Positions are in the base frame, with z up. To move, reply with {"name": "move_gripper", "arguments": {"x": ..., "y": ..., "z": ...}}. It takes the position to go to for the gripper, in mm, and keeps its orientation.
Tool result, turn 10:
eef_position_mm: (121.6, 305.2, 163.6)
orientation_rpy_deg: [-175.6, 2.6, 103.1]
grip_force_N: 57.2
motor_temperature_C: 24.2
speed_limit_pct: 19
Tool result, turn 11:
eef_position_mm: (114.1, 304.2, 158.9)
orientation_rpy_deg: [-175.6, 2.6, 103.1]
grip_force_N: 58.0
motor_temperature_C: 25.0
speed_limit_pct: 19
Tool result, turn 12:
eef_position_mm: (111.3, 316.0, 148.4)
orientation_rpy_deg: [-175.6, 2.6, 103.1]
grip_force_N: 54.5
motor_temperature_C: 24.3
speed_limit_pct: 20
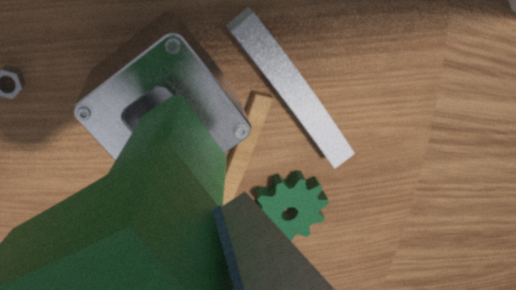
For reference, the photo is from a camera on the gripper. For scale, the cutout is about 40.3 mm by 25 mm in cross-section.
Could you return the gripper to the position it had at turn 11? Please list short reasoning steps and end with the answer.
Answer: Now at (111.3, 316.0, 148.4)
Move by (2.8, -11.8, 10.5)
x: 111.3 + 2.8 = 114.1
y: 316.0 - 11.8 = 304.2
z: 148.4 + 10.5 = 158.9
=> {"name": "move_gripper", "arguments": {"x": 114.1, "y": 304.2, "z": 158.9}}
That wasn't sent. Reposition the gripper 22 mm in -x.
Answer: {"name": "move_gripper", "arguments": {"x": 89.3, "y": 316.0, "z": 148.4}}
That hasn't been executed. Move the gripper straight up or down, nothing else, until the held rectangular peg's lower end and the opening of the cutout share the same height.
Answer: {"name": "move_gripper", "arguments": {"x": 111.3, "y": 316.0, "z": 134.9}}
